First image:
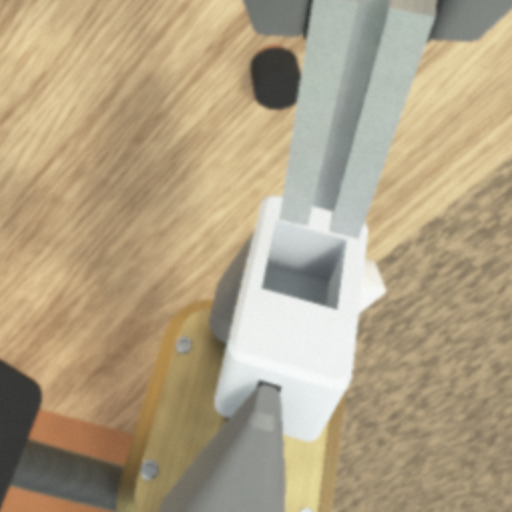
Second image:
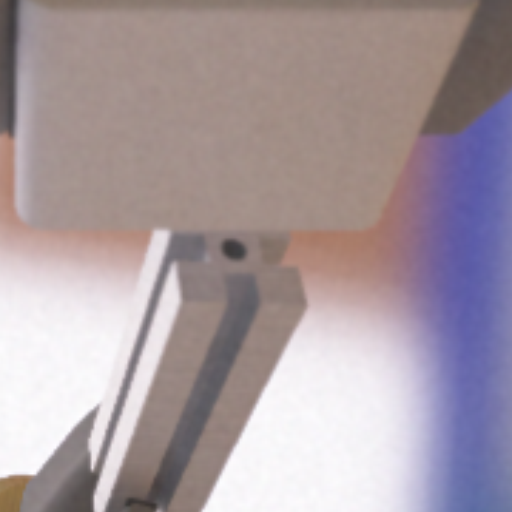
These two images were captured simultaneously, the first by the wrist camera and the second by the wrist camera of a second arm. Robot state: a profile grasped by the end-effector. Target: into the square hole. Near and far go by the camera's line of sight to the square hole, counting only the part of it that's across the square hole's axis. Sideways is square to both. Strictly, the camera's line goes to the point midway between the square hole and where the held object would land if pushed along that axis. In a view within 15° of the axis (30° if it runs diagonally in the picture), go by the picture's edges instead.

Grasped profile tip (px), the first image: (324, 193)
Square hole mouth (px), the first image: (305, 263)
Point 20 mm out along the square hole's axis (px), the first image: (323, 213)
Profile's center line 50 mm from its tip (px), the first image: (364, 30)
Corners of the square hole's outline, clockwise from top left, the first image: (275, 220), (347, 239), (337, 310), (261, 288)
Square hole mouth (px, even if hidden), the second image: (220, 145)
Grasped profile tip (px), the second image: (233, 249)
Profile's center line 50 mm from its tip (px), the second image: (155, 445)
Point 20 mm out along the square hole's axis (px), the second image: (195, 248)
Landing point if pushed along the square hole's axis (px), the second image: (263, 148)
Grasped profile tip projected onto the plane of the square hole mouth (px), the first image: (307, 243)
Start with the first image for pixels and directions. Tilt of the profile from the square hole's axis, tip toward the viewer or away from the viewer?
Away
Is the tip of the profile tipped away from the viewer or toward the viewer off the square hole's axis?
Away
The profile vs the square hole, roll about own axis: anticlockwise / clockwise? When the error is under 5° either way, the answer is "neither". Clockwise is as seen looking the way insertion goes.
neither
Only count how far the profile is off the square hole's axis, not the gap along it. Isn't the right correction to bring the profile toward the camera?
Yes
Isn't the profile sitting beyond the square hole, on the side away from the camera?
Yes
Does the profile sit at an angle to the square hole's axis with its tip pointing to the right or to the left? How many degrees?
Right, 3°
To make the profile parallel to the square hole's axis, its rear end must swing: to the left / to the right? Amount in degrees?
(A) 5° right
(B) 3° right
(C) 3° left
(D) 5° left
B
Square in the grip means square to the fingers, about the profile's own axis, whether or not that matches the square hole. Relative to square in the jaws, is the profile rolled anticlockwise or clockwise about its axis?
Clockwise
